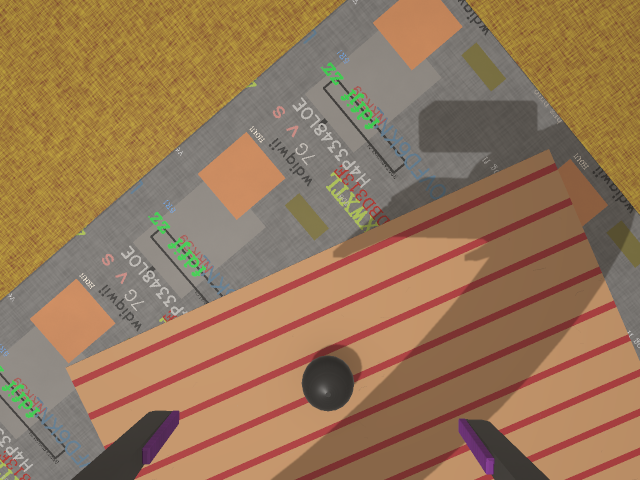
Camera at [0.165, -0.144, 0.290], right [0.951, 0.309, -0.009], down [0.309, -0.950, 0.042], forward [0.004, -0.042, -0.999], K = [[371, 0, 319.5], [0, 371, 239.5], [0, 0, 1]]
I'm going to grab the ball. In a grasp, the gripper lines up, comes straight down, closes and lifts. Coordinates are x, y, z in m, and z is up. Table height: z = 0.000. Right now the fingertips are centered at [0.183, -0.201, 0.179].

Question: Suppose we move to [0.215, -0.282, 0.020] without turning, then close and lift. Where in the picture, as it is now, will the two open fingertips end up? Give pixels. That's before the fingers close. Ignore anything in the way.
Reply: [272, 420] and [386, 423]

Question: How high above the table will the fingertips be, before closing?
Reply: 0.020 m

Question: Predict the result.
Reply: The fingers miss it, and close on air.
